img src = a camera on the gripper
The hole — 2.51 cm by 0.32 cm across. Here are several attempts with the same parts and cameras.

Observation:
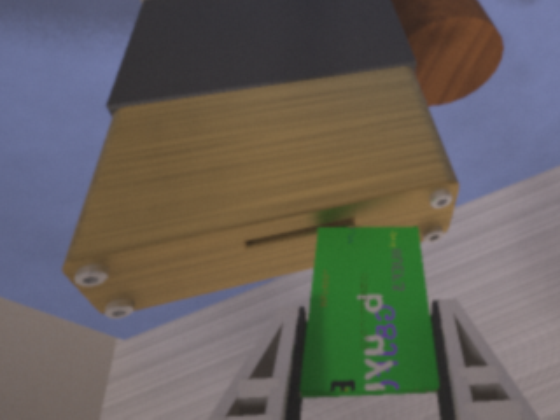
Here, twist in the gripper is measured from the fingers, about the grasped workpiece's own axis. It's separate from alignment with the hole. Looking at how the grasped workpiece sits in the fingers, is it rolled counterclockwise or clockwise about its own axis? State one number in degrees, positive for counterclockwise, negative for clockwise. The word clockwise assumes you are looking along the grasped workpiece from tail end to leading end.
-2

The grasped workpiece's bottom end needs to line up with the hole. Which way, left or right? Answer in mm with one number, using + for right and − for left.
-15.8
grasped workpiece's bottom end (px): [368, 229]

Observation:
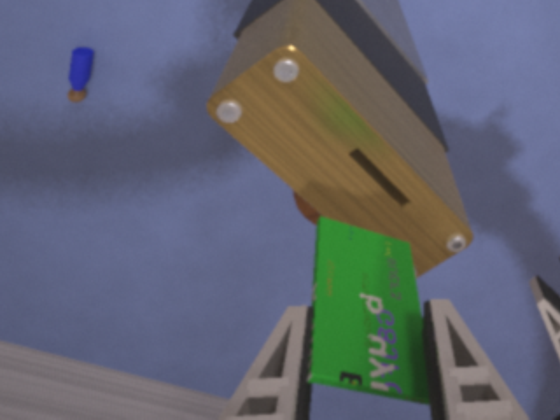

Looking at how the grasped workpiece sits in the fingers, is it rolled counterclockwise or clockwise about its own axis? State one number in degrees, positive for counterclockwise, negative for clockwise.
-27

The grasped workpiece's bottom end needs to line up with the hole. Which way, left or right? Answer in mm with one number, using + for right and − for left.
+5.4
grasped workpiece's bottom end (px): [364, 232]

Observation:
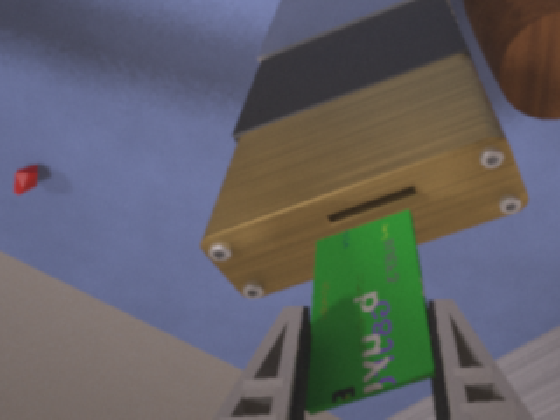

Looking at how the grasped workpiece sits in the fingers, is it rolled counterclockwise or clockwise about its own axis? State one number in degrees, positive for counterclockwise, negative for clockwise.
+22

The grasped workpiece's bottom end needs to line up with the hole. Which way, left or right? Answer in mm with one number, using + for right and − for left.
+2.0
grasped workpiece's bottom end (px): [363, 227]

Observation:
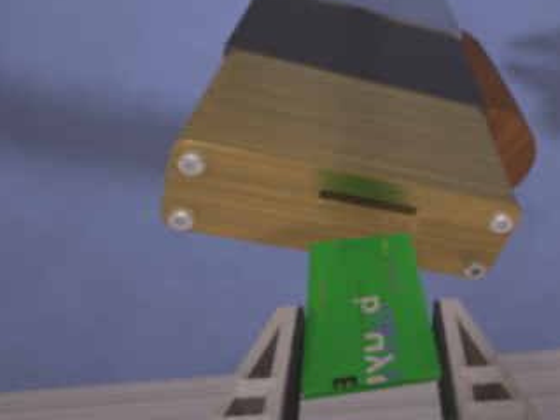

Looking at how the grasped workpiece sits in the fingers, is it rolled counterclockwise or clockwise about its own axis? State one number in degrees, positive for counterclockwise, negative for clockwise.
0

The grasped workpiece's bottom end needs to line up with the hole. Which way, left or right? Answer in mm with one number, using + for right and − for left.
+2.0
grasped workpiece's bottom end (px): [360, 240]

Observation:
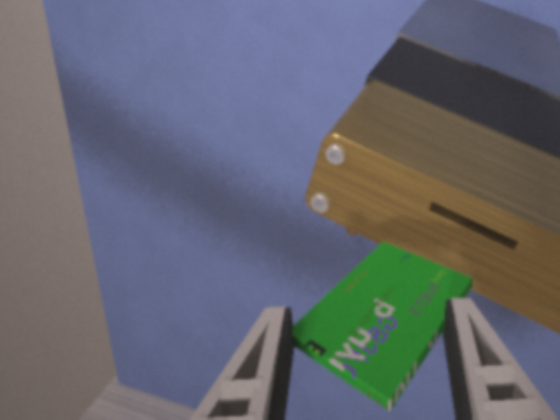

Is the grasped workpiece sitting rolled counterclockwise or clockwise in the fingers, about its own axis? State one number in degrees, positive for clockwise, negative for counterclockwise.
-3

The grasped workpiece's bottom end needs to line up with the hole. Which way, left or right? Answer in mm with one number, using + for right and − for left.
+10.0
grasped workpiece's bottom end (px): [425, 261]

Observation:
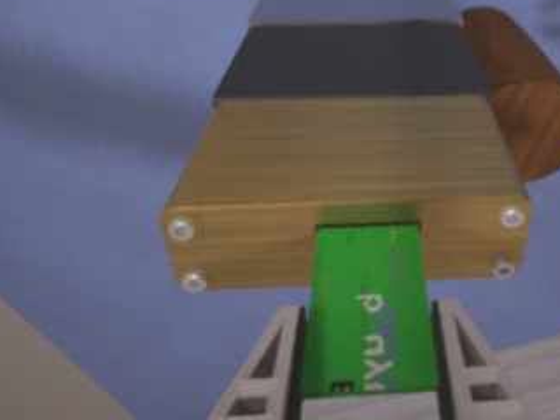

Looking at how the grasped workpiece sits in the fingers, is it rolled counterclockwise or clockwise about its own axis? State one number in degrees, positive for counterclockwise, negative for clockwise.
0

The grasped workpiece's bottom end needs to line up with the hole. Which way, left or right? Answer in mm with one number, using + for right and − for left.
0.0
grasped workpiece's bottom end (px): [368, 229]

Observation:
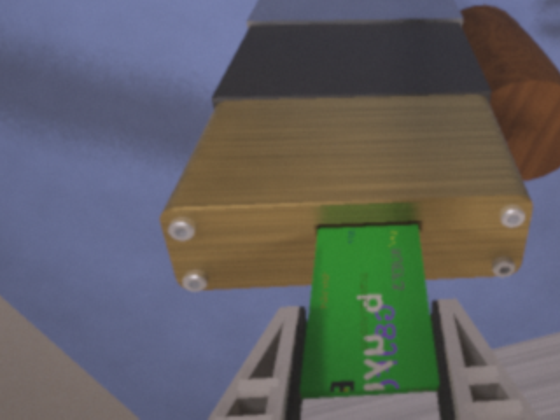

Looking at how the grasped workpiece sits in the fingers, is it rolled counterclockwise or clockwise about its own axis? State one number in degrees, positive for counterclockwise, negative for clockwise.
0

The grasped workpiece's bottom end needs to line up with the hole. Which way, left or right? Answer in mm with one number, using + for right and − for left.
+0.1
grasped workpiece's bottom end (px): [368, 229]

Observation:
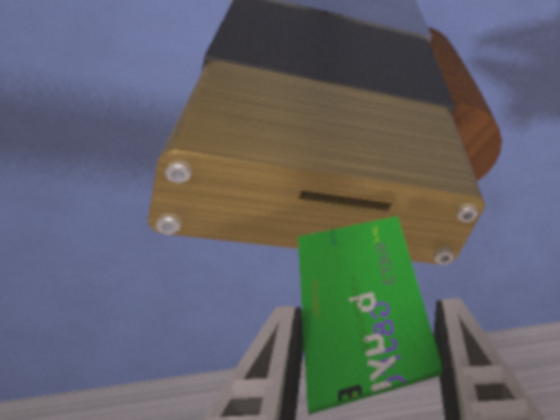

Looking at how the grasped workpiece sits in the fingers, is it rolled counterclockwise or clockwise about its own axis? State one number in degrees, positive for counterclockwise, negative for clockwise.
0

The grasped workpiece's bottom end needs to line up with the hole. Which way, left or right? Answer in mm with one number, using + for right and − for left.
-0.4
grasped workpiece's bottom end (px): [349, 228]
